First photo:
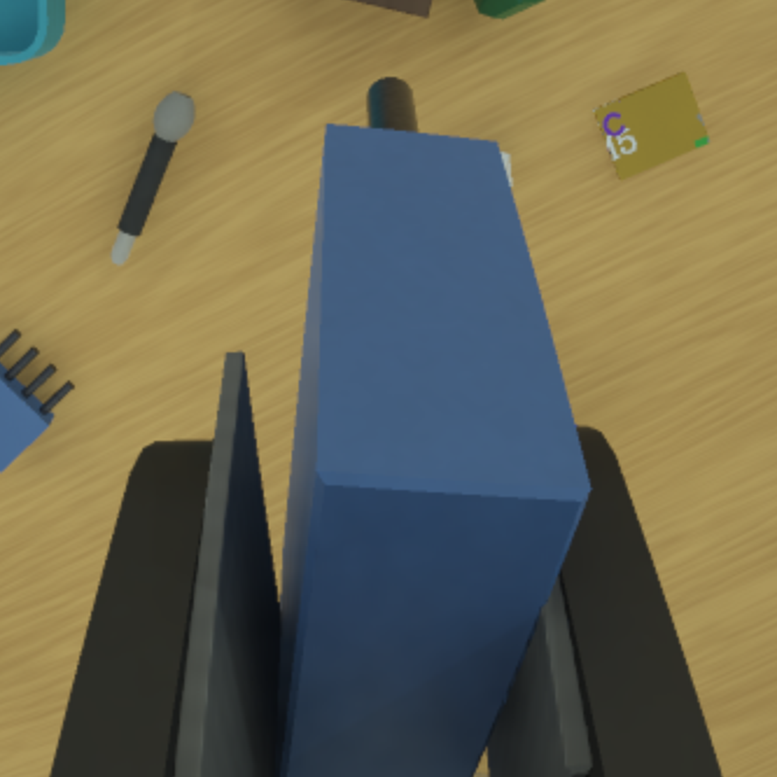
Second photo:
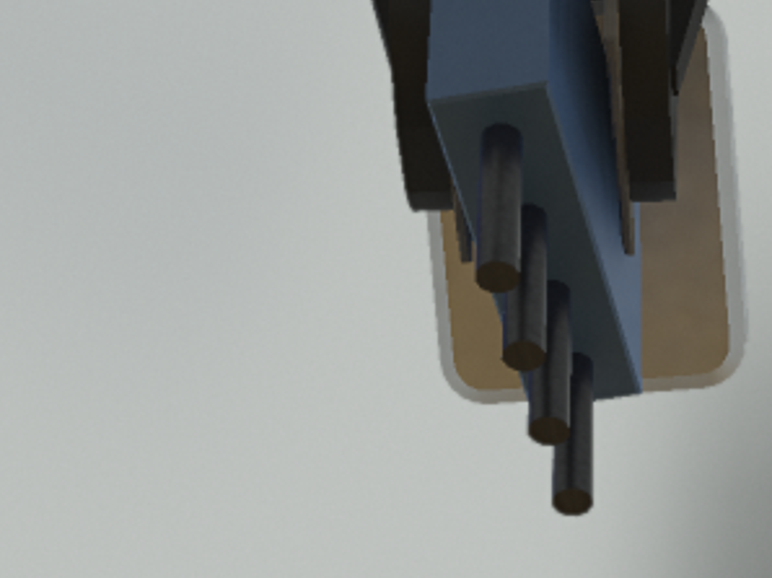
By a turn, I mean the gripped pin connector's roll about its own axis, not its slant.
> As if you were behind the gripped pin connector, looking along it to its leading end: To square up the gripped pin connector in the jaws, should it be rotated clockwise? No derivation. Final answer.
No
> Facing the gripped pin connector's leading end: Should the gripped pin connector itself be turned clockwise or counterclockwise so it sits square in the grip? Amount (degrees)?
Clockwise, 9°
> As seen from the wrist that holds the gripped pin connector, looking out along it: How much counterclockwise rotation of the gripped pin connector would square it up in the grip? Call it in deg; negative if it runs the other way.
9
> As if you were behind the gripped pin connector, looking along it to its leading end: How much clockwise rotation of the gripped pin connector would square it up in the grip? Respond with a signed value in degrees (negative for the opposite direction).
-9
